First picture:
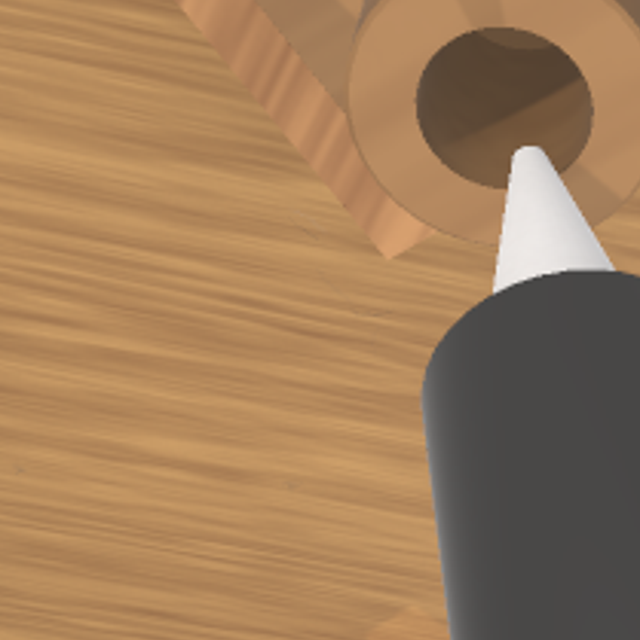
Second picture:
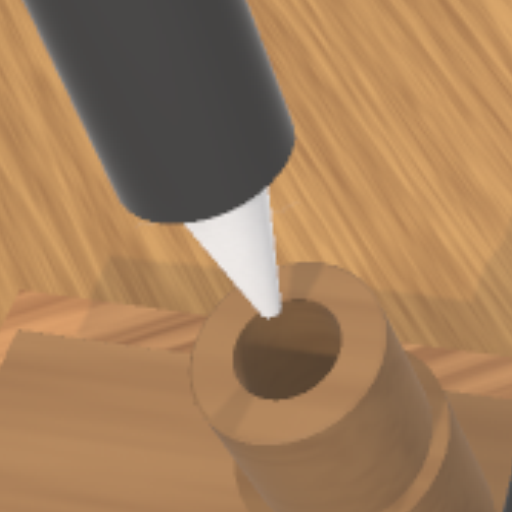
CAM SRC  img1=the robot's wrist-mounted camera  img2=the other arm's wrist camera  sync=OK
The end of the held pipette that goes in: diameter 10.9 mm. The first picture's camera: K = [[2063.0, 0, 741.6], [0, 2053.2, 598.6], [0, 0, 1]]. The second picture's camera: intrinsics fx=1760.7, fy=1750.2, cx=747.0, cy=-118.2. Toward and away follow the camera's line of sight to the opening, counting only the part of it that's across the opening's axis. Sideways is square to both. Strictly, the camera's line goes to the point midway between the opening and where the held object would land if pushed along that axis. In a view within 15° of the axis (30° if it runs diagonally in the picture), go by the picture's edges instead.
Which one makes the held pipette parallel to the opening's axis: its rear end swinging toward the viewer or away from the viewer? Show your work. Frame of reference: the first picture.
Leading end at [529, 159]
30 mm back along its center line: [592, 471]
If it were straight, that would be at [498, 422]
The difference has a component of 43.2 px away from the viewer
At about 14.92 px/mm, that's 43.2 / 14.92 = 2.9 mm
Its rear end leans asin(2.9 / 30) = 6° that way, so its leading end points toward the viewer
So: Toward
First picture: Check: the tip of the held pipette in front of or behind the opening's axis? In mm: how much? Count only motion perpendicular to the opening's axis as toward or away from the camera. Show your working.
The first picture: leading end at [529, 159], opening at [504, 110]
The second picture: leading end at [271, 309], opening at [287, 348]
Let g be the gap along the axis, d the offset away from the first picture's camera, and s the offset to the right in the first picture
s ≈ 2.0 mm
In the first picture it looks 2.8 mm out along the axis: 0.45 g + 0.89 d - 0.01 s = 2.8
In the second picture it looks 4.4 mm out along the axis: 0.53 g + 0.03 d + 0.84 s = 4.4
Solving: g = 5.1 mm, d = 0.6 mm
So: Behind, 0.6 mm
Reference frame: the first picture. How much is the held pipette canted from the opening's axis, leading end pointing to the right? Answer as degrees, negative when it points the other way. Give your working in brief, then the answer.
Leading end at [529, 159]
30 mm back along its center line: [592, 471]
If it were straight, that would be at [498, 422]
The difference has a component of 100.4 px to the right
At about 18.46 px/mm, that's 100.4 / 18.46 = 5.4 mm
Its rear end leans asin(5.4 / 30) = 10° that way, so its leading end points to the left
So: -10
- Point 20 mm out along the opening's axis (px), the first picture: [483, 263]
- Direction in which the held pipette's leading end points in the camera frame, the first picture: [-0.18, -0.72, 0.67]
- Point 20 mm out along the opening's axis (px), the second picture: [231, 255]
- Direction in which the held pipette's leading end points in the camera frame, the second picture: [0.12, 0.79, 0.60]
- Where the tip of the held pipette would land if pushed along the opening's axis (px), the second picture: [284, 331]
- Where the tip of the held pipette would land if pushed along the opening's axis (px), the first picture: [533, 124]
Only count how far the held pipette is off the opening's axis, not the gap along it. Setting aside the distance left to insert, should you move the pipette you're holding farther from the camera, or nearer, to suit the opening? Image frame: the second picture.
Nearer
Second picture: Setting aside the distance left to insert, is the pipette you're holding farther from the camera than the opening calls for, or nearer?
Farther
